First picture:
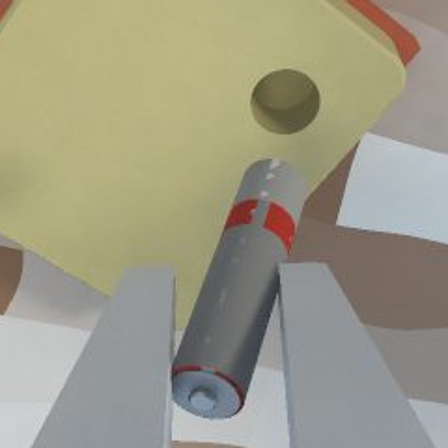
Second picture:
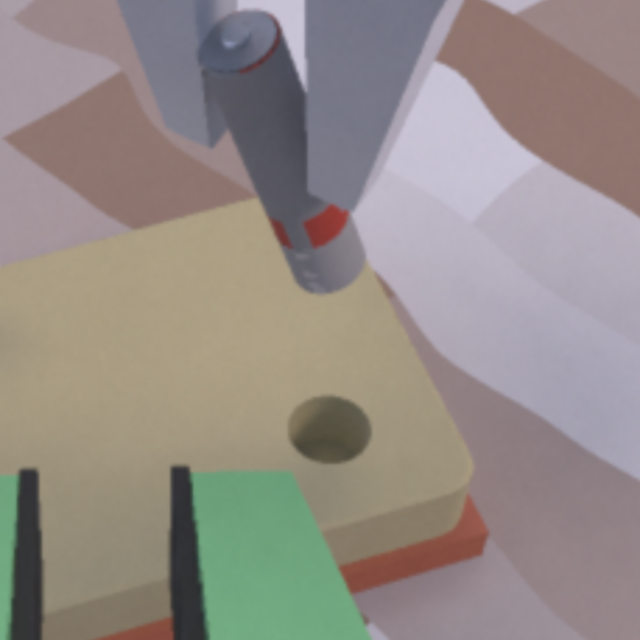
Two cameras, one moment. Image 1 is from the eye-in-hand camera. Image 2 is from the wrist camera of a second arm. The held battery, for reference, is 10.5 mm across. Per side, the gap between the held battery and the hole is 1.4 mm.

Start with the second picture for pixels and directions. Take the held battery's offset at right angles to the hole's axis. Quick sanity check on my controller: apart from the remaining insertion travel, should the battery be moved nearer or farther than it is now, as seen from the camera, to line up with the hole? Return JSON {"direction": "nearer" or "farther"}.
{"direction": "nearer"}

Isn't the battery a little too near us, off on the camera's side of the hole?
No

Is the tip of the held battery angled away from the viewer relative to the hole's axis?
Yes

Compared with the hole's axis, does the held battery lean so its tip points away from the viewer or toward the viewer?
Away

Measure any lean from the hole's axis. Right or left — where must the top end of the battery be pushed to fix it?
It must be pushed to the right.

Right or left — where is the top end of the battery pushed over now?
It is pushed over to the left.
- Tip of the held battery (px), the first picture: [275, 183]
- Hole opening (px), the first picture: [285, 102]
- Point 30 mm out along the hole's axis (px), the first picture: [297, 174]
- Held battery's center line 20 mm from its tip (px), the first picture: [246, 269]
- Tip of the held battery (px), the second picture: [329, 265]
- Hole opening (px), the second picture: [329, 429]
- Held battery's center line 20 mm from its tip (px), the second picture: [291, 172]
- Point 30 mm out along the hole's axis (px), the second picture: [346, 307]
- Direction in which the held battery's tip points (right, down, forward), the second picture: [0.36, 0.46, 0.81]
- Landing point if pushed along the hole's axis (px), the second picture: [311, 413]
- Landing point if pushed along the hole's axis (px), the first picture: [264, 97]
